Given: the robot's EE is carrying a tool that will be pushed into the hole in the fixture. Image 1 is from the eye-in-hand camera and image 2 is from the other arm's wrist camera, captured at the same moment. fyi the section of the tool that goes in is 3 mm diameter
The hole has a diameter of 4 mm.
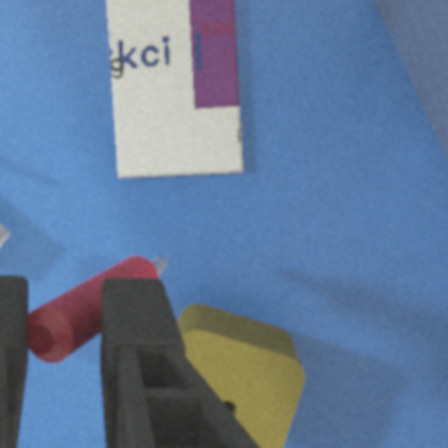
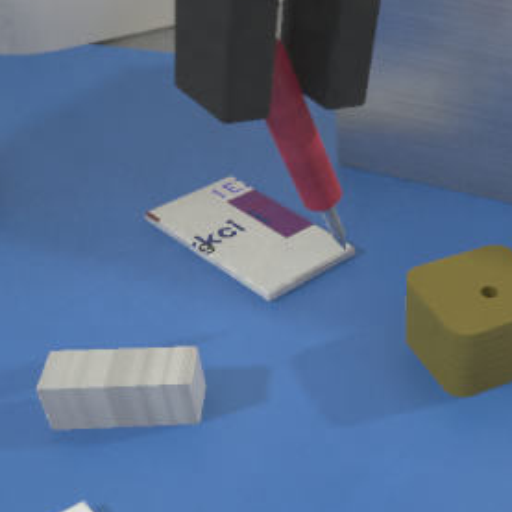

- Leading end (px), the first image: x=167, y=259
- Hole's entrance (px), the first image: x=227, y=409
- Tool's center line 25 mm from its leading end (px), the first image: x=118, y=290
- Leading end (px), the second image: x=344, y=248
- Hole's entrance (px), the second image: x=489, y=292
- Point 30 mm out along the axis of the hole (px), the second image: x=500, y=165
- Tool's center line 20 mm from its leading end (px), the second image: x=315, y=181
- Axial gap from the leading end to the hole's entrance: 0 mm
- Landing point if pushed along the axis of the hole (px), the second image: x=344, y=249
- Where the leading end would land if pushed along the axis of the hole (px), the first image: x=167, y=258
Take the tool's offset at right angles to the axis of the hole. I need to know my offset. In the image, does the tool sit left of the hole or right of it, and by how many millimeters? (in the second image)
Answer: Left of it, 32 mm
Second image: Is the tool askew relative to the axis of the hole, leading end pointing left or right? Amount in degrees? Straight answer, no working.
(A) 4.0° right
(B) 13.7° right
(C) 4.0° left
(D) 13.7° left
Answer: B
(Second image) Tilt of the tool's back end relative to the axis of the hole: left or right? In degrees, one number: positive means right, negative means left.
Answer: -13.7
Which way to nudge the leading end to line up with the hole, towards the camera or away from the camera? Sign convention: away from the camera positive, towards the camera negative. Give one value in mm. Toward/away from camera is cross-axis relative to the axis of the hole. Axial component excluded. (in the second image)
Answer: -15
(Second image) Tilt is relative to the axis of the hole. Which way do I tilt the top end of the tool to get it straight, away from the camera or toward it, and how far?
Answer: Away from the camera, 12.0 degrees
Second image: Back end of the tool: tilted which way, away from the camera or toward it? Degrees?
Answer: Toward the camera, 12.0°
